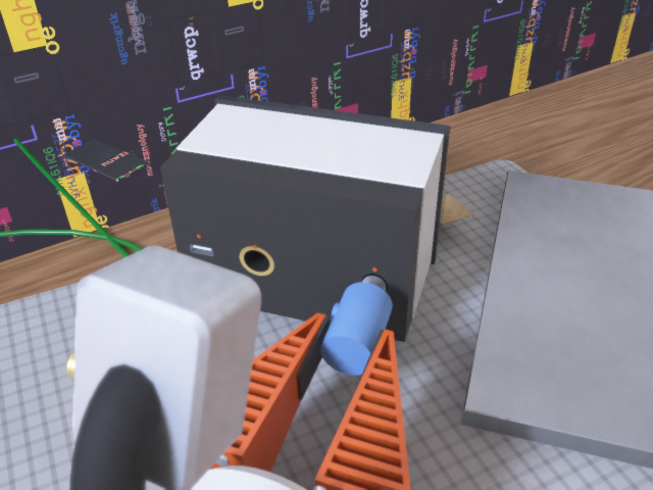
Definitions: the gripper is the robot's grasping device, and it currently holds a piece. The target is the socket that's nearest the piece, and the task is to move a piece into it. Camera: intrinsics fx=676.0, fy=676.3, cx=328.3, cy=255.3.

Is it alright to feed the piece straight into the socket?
Yes. It's lined up and straight, so guide it straight in.
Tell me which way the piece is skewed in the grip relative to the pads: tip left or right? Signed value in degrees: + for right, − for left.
-2.7
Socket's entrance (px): x=374, y=284
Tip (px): x=374, y=284
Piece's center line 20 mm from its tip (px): x=363, y=313
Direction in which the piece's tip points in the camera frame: [0.30, -0.61, 0.73]
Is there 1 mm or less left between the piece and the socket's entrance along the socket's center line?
Yes
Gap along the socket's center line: 0.2 mm
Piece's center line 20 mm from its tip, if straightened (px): x=363, y=313
